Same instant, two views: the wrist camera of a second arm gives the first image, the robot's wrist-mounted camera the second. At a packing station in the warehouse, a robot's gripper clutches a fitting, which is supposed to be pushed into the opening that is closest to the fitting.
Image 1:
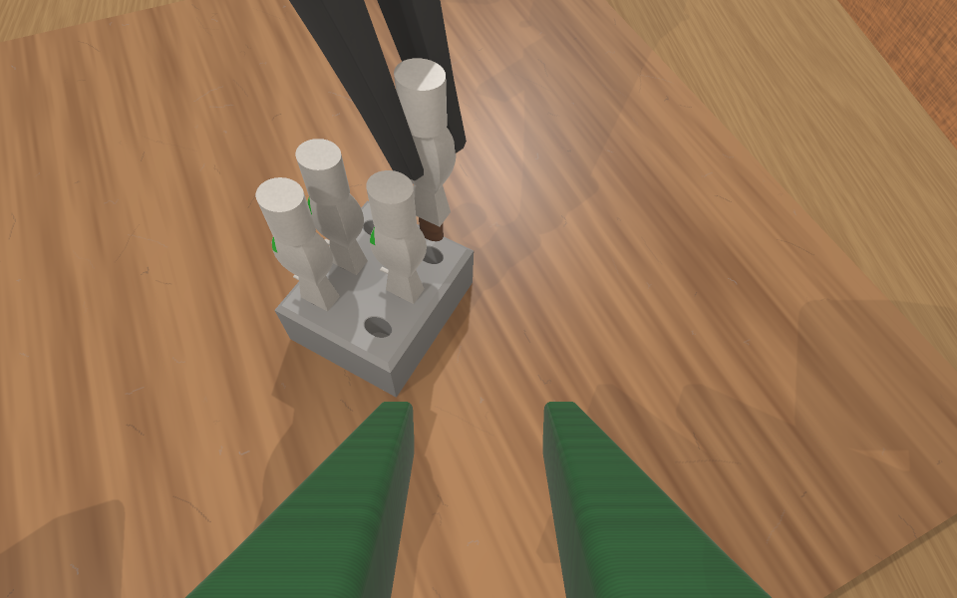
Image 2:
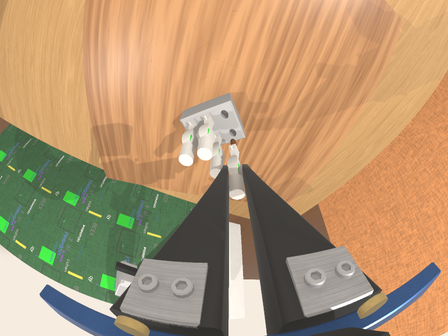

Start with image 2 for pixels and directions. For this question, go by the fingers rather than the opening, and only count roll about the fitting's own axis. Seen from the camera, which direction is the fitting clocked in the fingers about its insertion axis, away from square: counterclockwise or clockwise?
counterclockwise

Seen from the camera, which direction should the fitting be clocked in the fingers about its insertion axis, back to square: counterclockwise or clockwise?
clockwise

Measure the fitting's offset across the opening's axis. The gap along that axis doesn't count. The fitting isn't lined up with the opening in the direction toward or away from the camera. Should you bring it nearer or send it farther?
Nearer

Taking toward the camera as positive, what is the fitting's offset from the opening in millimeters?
-1.5 mm
